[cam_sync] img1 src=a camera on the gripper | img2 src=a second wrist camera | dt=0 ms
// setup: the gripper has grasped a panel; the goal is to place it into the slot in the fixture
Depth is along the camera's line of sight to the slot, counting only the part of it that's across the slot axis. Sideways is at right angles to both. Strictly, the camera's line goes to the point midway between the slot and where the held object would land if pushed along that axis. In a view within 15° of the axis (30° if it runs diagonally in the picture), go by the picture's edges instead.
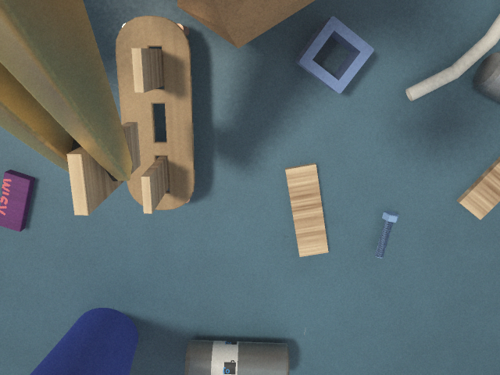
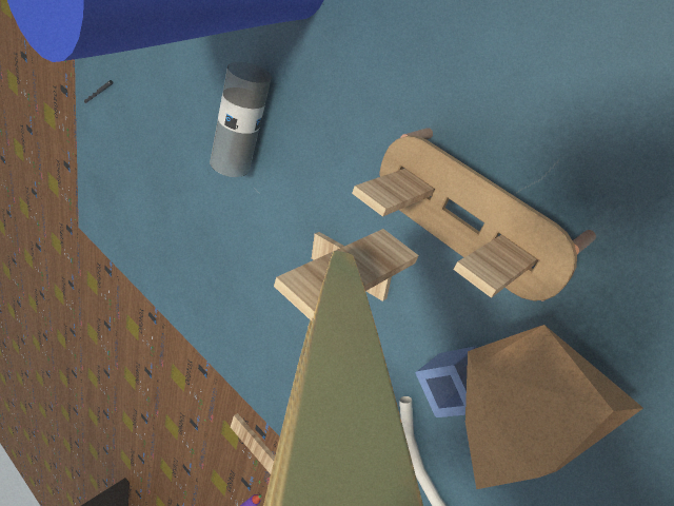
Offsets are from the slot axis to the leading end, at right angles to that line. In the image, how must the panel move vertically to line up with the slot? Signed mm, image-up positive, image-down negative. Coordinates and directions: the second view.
-0.8 mm
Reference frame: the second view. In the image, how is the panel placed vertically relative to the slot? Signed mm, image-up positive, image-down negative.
+0.8 mm
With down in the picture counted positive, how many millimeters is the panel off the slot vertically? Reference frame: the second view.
-0.8 mm
